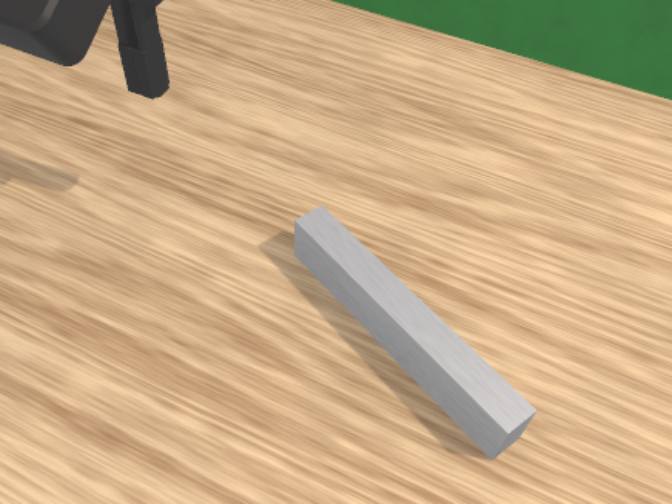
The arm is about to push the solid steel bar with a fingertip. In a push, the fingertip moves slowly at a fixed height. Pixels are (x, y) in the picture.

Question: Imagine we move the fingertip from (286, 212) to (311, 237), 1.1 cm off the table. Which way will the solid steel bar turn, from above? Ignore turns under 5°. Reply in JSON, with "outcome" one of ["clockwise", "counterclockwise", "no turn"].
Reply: {"outcome": "no turn"}
